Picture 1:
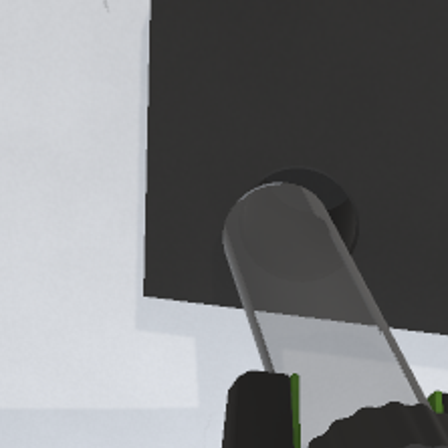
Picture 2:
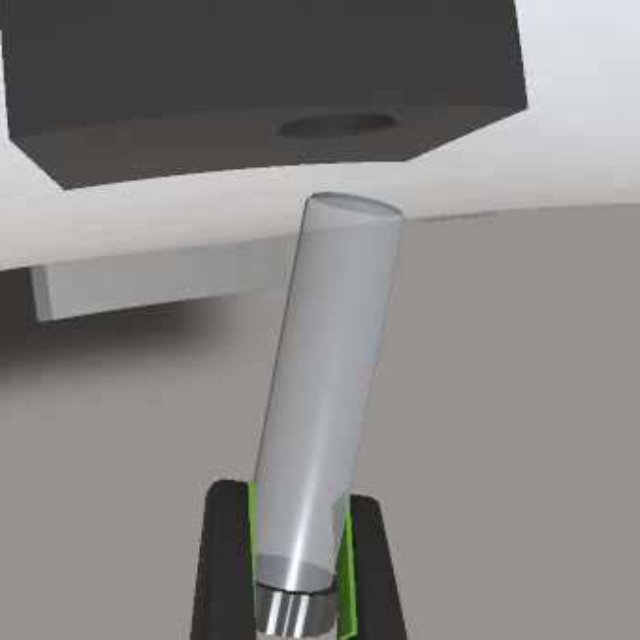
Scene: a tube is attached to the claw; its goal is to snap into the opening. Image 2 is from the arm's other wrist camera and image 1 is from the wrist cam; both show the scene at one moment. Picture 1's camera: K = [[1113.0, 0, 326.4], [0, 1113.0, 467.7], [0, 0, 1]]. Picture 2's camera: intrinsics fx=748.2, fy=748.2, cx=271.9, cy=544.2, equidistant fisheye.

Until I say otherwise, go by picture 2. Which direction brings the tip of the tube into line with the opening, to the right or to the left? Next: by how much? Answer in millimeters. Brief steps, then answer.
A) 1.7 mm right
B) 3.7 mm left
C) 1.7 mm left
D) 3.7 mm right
Leading end at (356, 204), opening at (337, 126)
Gap along the axis ≈ 11.4 mm
Pushed straight in, it lands at (349, 130)
Its miss has a component of 11.9 px to the right
Scale that way ≈ 6.98 px/mm
Offset = 11.9 / 6.98 = 1.7 mm
Answer: C
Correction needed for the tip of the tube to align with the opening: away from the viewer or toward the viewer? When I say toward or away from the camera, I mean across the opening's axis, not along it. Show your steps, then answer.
Picture 2: leading end at (356, 204), opening at (337, 126)
Picture 1: leading end at (275, 231), opening at (298, 225)
Let g be the gap along the axis, d the offset away from picture 2's camera, and s the offset to the right in picture 2
s ≈ 1.7 mm
In picture 2 it looks 11.9 mm out along the axis: 0.98 g + 0.19 d = 11.9
In picture 1 it looks 1.5 mm out along the axis: 0.36 g - 0.87 d + 0.33 s = 1.5
Solving: g = 11.4 mm, d = 3.7 mm
Answer: Toward
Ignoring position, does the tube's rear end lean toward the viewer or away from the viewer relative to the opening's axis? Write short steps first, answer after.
If it were straight, the tube would be seen about 85° from end-on
It's seen about 79° from end-on
Its rear end leans 85 - 79 = 6° toward the viewer, so its leading end points away from the viewer
Answer: Toward
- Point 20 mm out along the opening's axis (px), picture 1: (286, 280)
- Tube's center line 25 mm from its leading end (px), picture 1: (313, 320)
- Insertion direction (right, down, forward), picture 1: [0.06, -0.54, 0.84]
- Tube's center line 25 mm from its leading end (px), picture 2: (325, 368)
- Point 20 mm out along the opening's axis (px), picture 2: (349, 262)
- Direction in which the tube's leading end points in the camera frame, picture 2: [0.18, -0.94, -0.27]
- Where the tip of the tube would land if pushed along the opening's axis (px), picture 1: (283, 202)
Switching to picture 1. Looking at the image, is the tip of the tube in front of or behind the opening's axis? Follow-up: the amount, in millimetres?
2.8 mm in front
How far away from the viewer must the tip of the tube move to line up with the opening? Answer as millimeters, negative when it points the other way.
2.8
